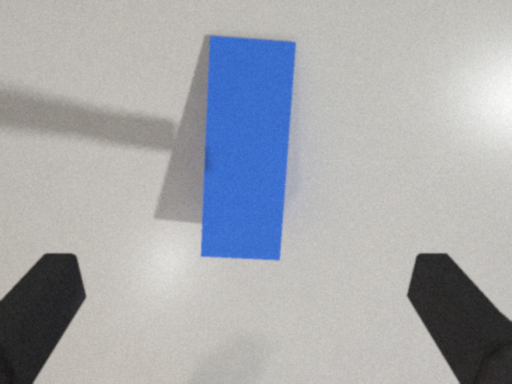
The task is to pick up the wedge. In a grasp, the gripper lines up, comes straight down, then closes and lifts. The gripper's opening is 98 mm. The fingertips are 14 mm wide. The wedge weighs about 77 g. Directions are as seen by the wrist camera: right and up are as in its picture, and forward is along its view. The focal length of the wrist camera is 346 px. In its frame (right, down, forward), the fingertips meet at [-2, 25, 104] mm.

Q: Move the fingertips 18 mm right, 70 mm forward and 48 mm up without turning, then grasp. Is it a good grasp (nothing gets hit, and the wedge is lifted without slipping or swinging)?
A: No.
